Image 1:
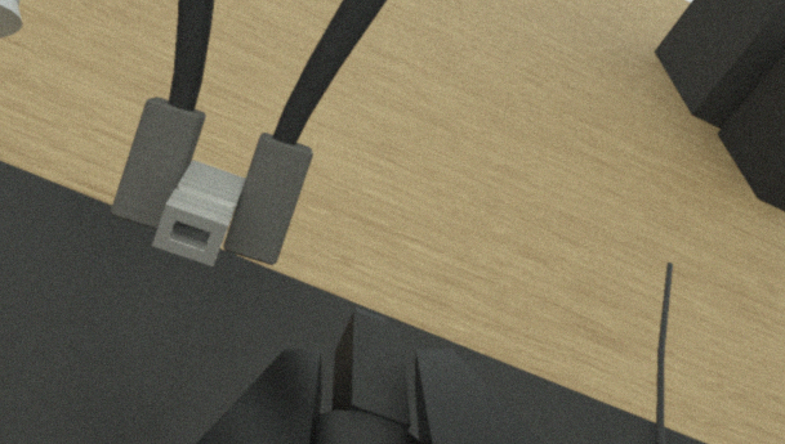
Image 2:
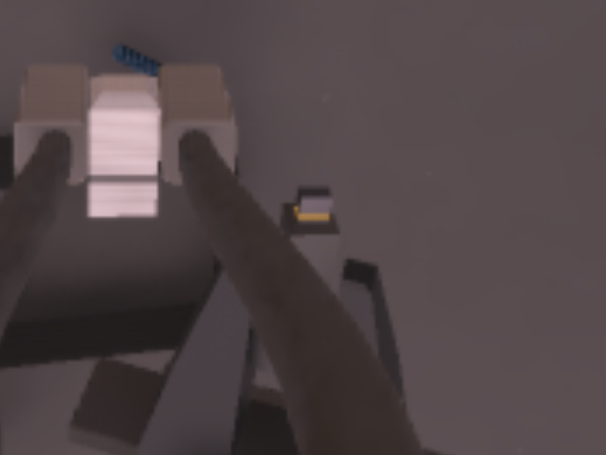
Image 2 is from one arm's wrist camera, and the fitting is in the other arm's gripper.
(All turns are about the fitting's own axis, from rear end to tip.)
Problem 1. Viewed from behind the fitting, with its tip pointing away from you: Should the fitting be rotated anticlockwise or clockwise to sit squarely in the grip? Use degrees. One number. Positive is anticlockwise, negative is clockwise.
23
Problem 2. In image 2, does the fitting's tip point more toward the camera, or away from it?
toward
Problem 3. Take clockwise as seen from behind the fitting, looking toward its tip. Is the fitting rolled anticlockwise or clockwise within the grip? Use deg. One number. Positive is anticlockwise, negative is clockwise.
-23
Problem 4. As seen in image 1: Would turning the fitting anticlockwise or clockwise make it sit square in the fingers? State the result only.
anticlockwise
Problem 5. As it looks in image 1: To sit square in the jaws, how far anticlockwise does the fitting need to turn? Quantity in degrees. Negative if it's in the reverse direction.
23
